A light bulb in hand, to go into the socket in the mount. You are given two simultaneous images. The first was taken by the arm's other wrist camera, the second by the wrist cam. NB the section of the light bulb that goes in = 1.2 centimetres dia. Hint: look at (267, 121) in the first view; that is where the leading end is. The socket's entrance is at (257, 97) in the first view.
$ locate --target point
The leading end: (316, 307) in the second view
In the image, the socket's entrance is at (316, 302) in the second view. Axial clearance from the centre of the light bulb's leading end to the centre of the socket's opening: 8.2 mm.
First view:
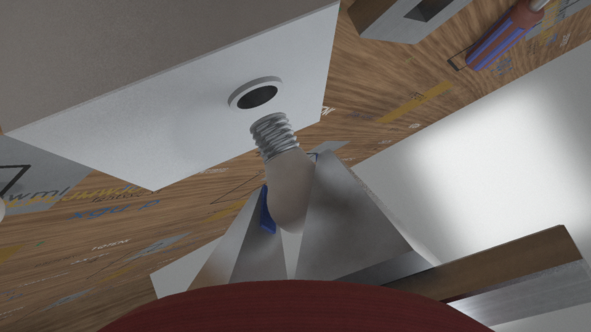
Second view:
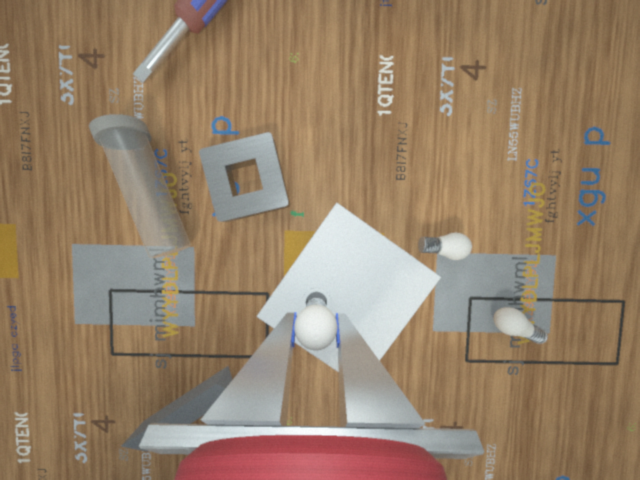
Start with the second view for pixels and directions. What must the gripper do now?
It's lined up and straight, so push it straight in.
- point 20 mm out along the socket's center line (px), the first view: (284, 158)
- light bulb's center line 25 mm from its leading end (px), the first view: (302, 200)
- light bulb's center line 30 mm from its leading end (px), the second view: (315, 332)
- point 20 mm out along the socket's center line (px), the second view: (316, 315)
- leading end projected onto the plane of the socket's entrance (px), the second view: (316, 302)
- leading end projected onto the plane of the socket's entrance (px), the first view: (256, 97)

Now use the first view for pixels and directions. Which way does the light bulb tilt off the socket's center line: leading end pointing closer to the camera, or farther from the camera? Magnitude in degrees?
0 degrees

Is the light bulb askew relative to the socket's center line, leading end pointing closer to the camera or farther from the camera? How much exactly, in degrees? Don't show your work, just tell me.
0 degrees
